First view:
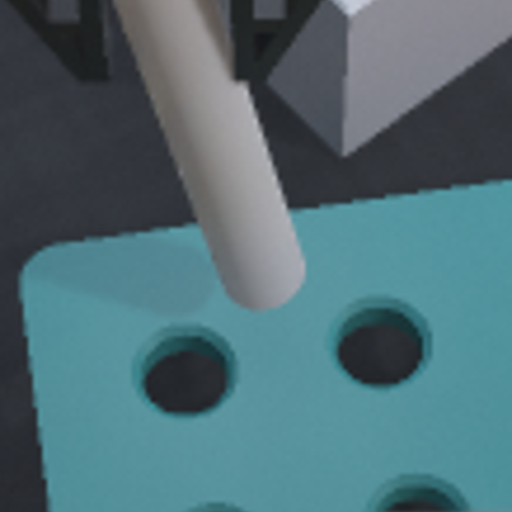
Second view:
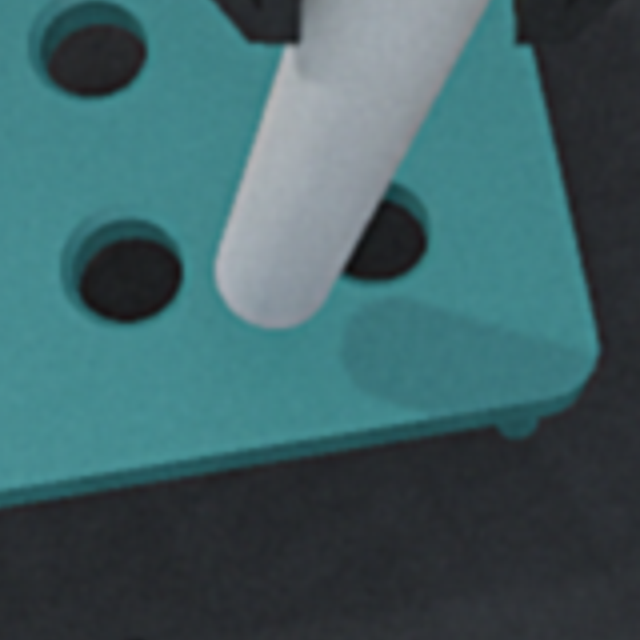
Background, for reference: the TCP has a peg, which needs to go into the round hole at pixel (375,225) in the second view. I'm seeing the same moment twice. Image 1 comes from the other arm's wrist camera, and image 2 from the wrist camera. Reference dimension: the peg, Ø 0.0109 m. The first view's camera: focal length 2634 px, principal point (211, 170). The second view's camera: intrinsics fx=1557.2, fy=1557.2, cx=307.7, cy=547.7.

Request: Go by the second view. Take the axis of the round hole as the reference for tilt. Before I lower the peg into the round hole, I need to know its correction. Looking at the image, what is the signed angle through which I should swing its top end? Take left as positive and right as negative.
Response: 11°
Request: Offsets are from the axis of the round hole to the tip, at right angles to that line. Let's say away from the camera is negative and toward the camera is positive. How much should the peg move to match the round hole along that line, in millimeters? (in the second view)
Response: -9.1 mm
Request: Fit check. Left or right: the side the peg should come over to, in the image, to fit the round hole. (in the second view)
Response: Right
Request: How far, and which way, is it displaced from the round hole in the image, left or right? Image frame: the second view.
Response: 10.2 mm left
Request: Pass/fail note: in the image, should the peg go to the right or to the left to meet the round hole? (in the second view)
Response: To the right
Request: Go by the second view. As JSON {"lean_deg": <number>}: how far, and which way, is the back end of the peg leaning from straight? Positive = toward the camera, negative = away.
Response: {"lean_deg": 2}
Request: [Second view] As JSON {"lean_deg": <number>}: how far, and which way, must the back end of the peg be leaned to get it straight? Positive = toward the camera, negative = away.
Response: {"lean_deg": -2}
